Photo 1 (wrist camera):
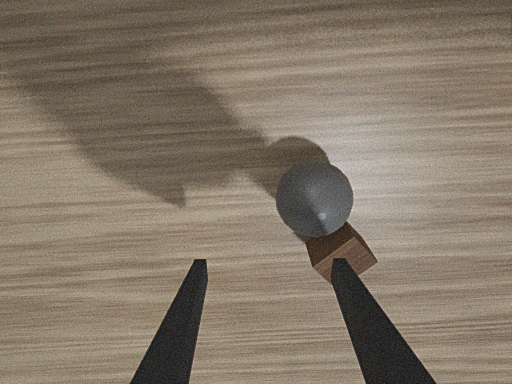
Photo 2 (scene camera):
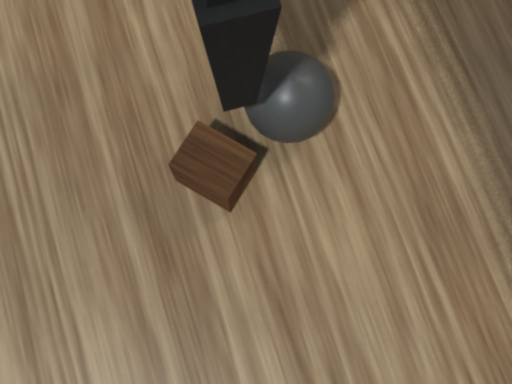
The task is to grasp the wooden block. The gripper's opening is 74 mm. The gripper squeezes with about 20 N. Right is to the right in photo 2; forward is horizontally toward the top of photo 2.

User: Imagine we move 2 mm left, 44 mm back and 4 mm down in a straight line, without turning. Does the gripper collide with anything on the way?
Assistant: No.
